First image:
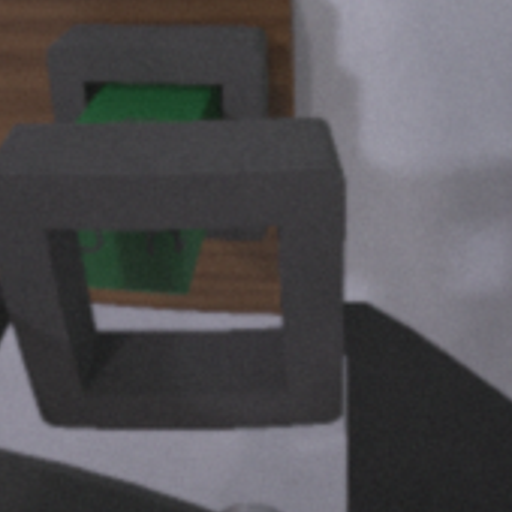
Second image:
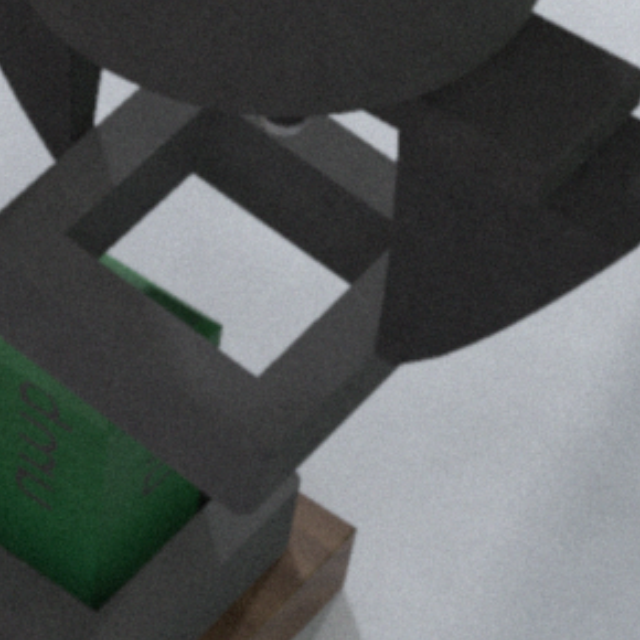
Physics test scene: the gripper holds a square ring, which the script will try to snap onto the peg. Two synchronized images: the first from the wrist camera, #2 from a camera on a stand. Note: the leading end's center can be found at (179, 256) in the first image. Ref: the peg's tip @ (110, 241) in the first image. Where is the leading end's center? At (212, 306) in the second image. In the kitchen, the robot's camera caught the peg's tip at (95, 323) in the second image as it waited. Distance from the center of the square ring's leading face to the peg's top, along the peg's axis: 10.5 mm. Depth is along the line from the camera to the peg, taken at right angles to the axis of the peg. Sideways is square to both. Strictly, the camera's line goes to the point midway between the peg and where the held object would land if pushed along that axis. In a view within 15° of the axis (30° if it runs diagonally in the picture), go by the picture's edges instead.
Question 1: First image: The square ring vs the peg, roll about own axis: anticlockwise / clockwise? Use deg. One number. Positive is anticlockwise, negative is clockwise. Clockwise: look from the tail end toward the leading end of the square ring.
0
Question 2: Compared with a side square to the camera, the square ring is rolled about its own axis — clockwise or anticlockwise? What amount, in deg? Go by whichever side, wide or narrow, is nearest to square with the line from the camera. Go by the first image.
Anticlockwise, 10 degrees
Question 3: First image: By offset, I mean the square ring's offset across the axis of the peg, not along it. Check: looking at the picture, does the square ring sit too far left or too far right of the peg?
Too far right
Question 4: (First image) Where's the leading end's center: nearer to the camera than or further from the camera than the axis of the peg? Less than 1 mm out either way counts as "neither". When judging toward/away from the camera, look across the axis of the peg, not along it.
Nearer
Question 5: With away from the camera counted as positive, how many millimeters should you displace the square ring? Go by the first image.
11 mm
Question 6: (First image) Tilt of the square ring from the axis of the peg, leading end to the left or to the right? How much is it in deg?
Left, 7 degrees
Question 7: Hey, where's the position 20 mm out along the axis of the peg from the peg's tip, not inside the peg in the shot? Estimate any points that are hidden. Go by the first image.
(77, 309)
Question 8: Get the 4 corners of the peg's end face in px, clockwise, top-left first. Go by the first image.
(45, 186), (162, 193), (174, 292), (64, 283)
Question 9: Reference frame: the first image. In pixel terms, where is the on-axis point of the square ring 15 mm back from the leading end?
(173, 316)
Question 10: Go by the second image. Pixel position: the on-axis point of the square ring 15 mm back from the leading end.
(233, 238)
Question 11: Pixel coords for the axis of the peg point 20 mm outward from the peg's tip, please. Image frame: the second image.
(103, 225)
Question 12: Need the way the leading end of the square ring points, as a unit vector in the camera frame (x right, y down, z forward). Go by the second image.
[-0.03, 0.49, 0.87]
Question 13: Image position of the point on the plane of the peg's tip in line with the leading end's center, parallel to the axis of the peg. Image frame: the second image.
(205, 356)
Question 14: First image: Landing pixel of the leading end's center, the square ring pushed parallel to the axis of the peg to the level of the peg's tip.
(190, 222)
